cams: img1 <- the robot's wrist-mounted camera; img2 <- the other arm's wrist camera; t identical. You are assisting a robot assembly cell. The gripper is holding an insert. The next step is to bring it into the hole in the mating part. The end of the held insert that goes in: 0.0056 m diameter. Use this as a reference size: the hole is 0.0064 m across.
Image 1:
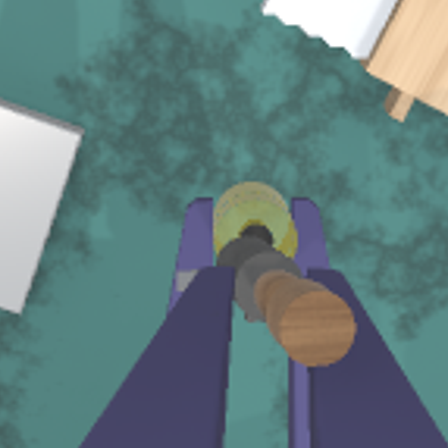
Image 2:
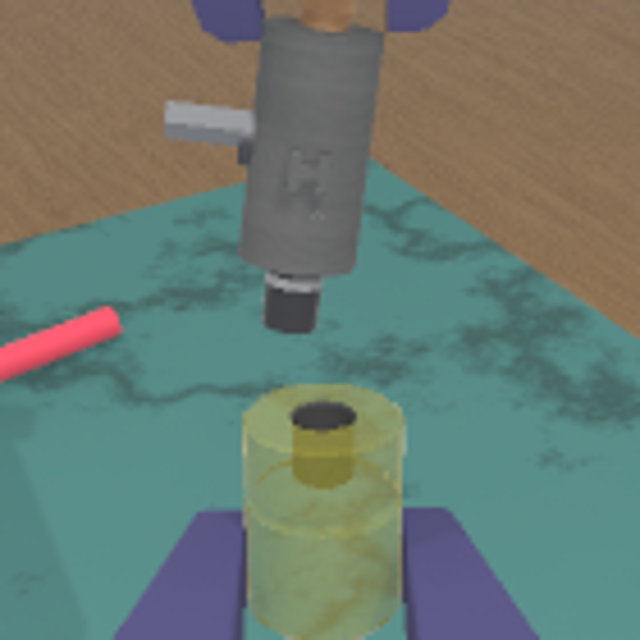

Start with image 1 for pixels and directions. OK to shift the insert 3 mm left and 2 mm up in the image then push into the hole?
Not yet. That move goes the wrong way. Tilt the insert's rear end 7.2° left and 5.4° down in the image, pivoting on its tip. Move the insert 3 mm right and 2 mm up in the image. Then slide it straight in.
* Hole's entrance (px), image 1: [255, 241]
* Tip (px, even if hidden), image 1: [240, 262]
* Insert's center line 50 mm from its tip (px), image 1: [295, 309]
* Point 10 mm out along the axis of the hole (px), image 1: [258, 252]
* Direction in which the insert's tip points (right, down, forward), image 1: [-0.16, -0.06, 0.99]
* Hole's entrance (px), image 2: [323, 415]
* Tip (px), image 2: [289, 325]
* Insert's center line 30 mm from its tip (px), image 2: [324, 22]
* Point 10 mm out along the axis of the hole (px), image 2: [322, 326]
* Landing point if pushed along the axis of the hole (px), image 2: [290, 422]
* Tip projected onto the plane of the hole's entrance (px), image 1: [239, 249]
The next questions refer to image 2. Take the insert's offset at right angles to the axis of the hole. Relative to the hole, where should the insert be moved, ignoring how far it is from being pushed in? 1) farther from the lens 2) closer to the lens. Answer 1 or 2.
1
